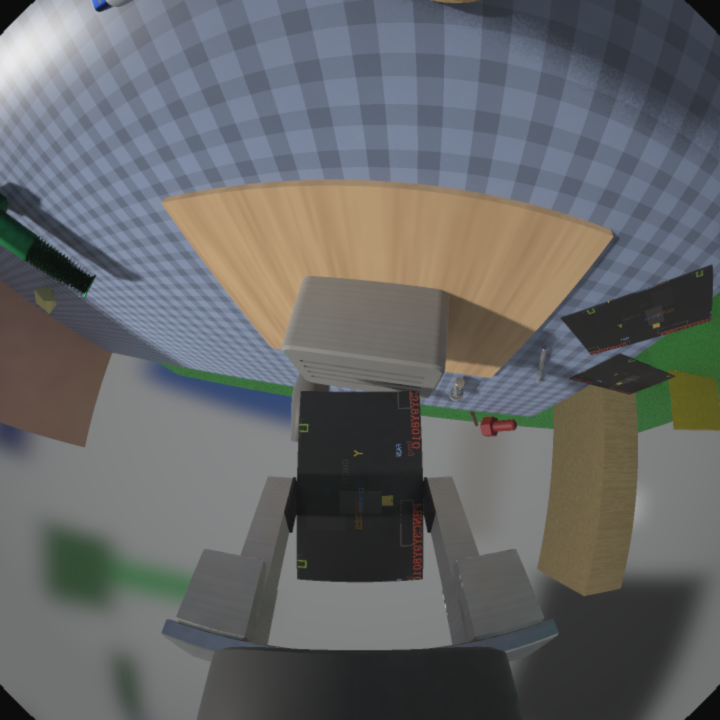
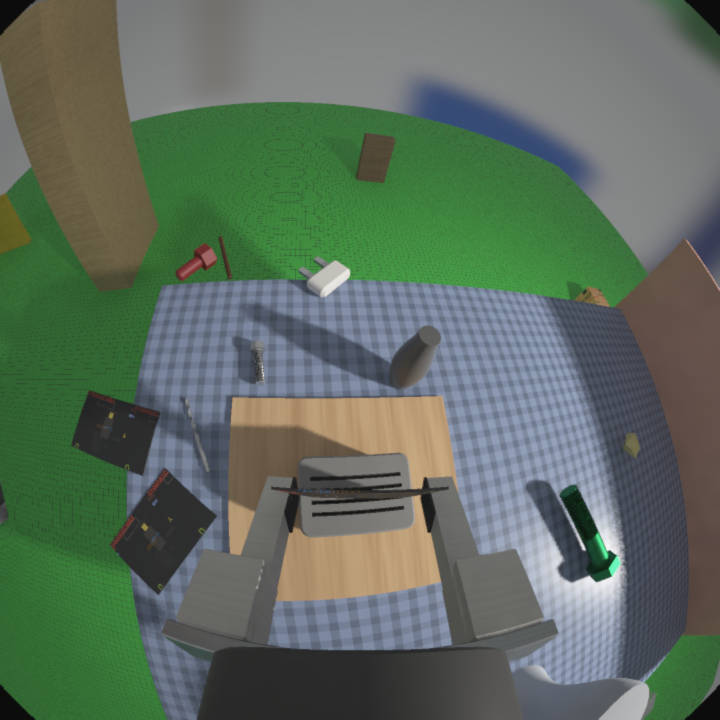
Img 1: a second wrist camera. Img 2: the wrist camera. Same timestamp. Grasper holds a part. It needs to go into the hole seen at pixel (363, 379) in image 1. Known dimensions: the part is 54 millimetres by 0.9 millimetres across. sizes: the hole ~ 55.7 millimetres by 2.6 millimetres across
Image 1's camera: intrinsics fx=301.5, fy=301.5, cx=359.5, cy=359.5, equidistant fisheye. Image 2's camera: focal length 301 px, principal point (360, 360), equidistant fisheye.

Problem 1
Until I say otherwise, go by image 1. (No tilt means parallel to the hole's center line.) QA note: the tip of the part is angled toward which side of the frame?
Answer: Left

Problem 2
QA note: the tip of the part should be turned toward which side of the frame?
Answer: Right

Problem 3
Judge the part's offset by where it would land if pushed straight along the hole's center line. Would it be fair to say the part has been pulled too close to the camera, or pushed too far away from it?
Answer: pulled
